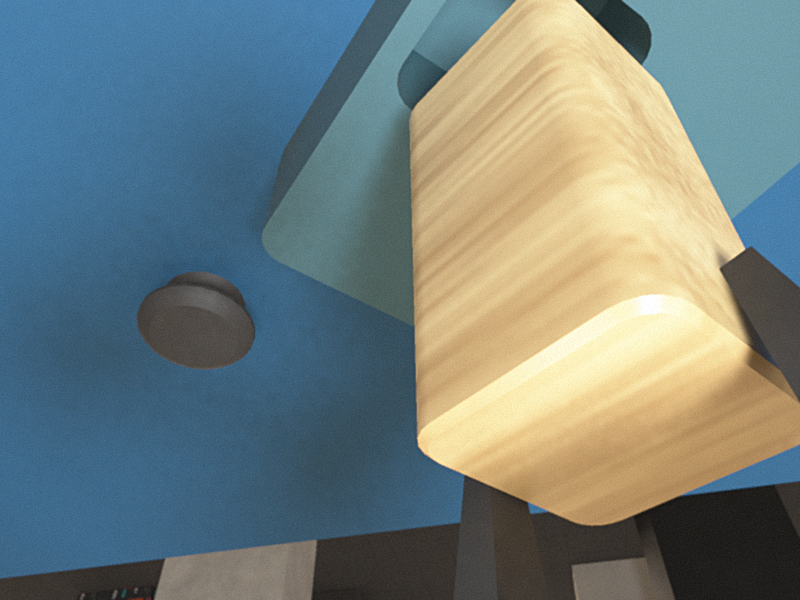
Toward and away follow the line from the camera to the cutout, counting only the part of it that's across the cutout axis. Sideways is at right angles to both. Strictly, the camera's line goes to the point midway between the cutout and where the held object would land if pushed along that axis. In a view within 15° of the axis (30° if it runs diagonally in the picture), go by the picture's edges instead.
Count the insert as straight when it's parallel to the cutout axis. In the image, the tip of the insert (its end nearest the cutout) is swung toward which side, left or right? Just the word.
right

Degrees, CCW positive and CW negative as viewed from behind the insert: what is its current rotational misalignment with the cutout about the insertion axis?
-6°

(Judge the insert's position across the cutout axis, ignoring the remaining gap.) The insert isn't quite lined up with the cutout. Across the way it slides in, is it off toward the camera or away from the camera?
away

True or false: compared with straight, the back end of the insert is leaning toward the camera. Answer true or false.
false

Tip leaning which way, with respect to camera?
Toward the camera.

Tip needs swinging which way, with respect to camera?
Away from the camera.
